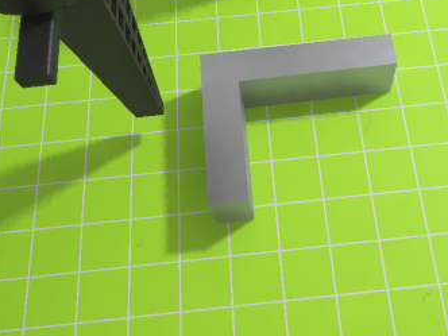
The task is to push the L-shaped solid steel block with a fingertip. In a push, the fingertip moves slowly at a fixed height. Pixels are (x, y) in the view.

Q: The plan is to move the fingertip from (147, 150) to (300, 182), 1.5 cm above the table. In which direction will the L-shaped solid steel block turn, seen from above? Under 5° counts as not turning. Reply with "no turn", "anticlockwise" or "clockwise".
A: anticlockwise
